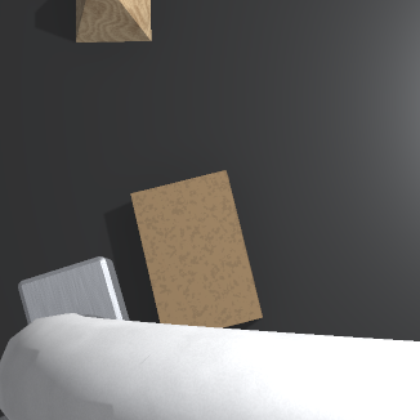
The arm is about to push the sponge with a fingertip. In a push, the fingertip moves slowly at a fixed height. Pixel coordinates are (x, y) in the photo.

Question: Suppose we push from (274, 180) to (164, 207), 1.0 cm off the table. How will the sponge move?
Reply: It slides, and turns counterclockwise by about 40° (seen from above).

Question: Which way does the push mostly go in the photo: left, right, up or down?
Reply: left
